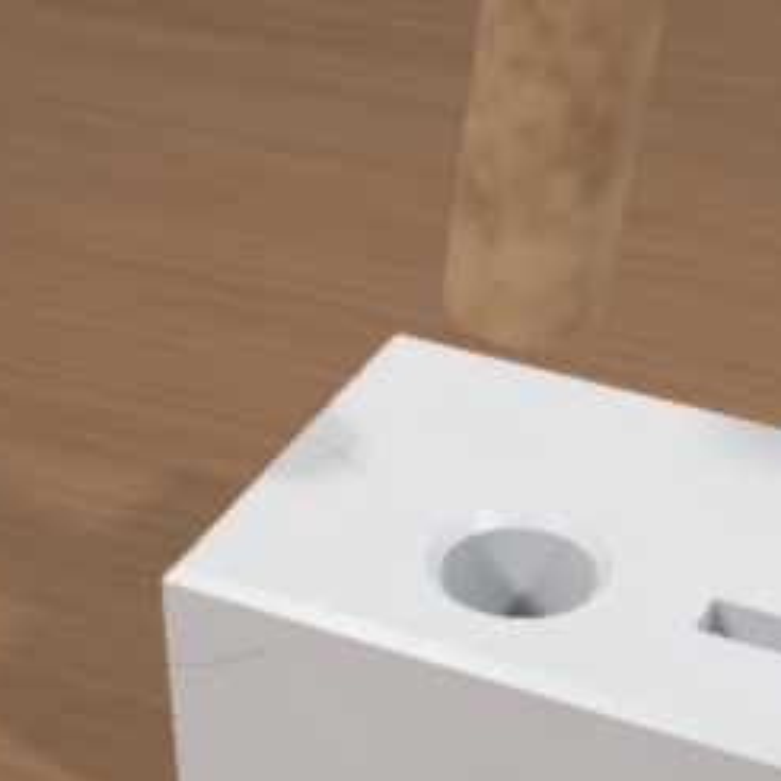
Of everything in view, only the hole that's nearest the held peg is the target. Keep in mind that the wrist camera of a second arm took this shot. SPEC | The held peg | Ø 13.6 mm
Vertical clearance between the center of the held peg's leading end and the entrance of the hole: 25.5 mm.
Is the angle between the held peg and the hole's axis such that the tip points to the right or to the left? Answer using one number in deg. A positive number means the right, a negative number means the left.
-6

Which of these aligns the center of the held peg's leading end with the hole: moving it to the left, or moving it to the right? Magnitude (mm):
right, 1.0 mm

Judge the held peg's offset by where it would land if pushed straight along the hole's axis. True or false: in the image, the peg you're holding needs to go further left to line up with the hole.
False

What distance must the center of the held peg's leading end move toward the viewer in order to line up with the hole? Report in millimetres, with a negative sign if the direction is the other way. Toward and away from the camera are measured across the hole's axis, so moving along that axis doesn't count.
1.4

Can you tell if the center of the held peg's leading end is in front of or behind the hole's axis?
behind

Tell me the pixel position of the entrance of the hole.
(519, 561)

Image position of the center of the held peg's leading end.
(522, 304)

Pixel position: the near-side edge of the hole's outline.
(516, 609)

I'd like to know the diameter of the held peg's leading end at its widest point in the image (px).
161 px

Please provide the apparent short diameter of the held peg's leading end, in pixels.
86 px

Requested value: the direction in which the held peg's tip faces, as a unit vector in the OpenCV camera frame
[-0.11, 0.71, 0.70]

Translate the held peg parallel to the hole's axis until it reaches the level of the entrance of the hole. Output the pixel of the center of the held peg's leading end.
(509, 552)
